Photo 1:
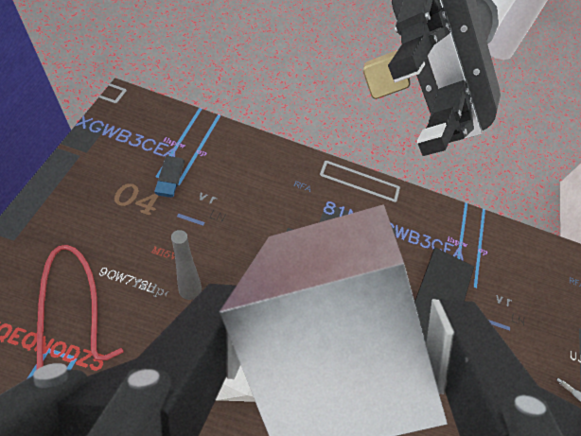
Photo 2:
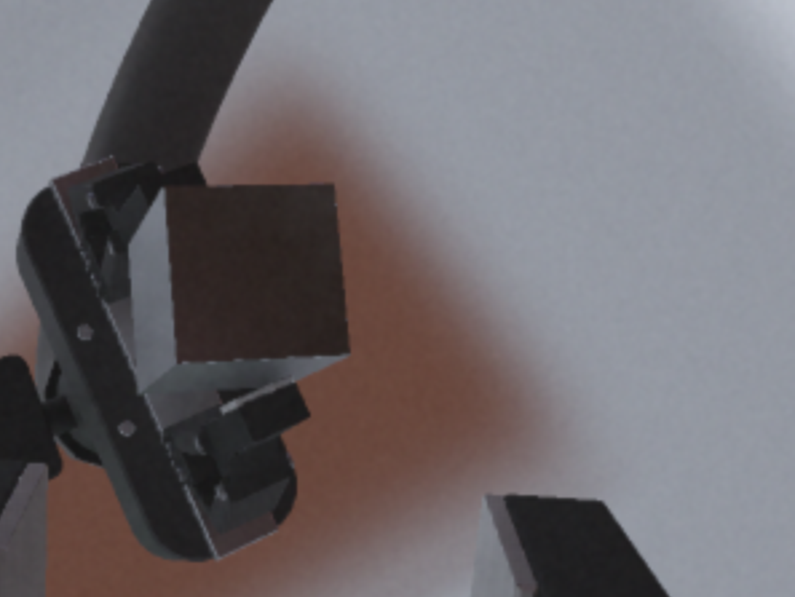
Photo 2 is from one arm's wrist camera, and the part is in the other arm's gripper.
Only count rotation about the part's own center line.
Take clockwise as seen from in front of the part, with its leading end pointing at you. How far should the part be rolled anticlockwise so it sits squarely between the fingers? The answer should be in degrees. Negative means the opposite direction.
20
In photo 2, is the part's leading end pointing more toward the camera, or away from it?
toward
